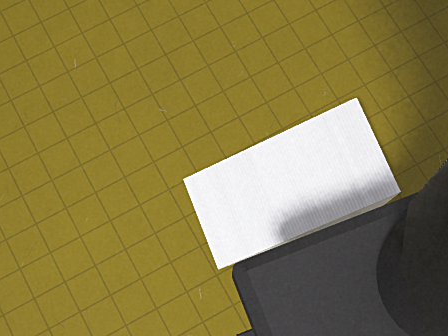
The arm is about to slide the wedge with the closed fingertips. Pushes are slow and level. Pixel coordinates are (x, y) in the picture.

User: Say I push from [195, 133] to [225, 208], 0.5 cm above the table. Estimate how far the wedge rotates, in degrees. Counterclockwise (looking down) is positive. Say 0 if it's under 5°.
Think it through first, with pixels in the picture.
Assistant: In the picture, it goes mostly down.
The center of mass is at [307, 179].
The push's line passes left of the center of mass.
Pushing down, left of the center of mass, turns it counterclockwise.
Answer: 25
